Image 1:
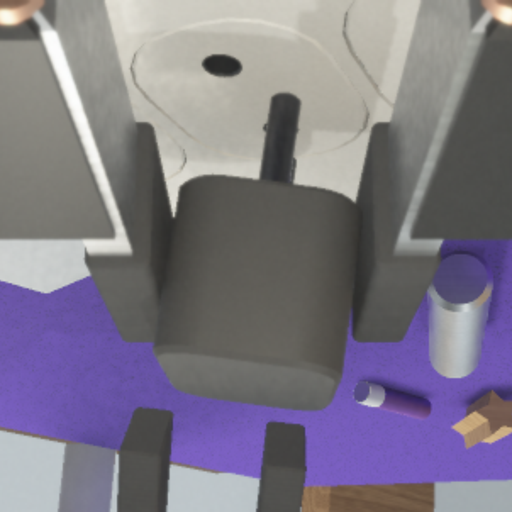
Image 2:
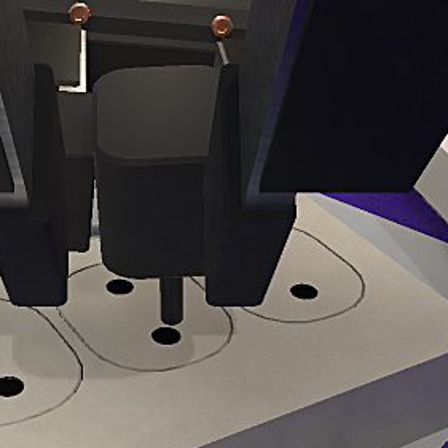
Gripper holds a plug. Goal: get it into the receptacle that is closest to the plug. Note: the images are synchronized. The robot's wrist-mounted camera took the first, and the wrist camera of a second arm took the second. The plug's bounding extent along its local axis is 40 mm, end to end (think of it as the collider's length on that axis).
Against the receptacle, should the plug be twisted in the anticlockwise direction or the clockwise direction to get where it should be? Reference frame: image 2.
anticlockwise

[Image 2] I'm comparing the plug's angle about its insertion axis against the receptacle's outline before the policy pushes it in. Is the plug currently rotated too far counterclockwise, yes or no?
No.

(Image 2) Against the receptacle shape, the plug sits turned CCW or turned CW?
CW

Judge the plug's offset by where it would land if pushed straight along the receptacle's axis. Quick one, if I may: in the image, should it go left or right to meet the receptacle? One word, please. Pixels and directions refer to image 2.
left

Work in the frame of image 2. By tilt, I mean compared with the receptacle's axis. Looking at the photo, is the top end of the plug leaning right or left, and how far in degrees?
Left, 4°

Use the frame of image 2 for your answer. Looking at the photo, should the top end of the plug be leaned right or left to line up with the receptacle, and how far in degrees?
Right, 4°

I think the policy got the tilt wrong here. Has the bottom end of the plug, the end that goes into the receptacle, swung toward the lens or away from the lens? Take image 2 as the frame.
away

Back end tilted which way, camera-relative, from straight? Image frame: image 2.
Toward the camera.
